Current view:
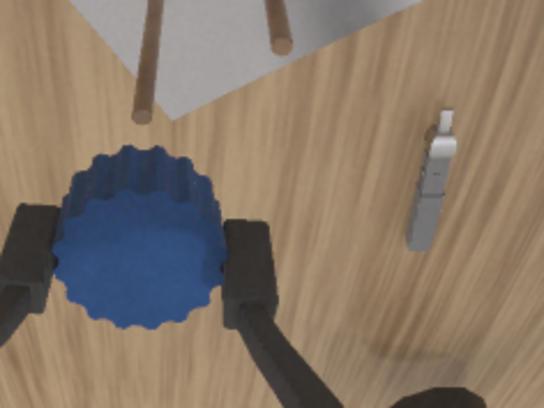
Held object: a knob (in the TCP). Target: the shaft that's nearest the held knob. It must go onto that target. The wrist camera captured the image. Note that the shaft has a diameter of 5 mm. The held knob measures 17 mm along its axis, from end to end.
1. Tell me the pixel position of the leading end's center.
(140, 215)
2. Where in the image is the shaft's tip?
(141, 117)
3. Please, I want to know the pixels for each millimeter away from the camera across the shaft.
3.3
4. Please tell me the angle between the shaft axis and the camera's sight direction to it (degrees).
38°
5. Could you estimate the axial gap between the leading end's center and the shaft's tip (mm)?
30 mm
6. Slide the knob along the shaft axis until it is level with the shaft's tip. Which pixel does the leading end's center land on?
(150, 126)
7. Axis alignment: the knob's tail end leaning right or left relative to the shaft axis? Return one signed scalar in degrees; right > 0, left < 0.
3
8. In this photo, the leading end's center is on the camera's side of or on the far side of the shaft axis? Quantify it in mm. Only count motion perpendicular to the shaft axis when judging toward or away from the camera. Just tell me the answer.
Far side, 2 mm
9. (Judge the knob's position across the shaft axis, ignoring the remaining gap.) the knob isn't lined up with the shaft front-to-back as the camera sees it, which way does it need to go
forward, toward the camera
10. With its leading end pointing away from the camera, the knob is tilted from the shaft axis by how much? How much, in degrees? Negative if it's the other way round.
14
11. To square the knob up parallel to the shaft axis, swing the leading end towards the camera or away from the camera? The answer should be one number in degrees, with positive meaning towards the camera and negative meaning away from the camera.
14
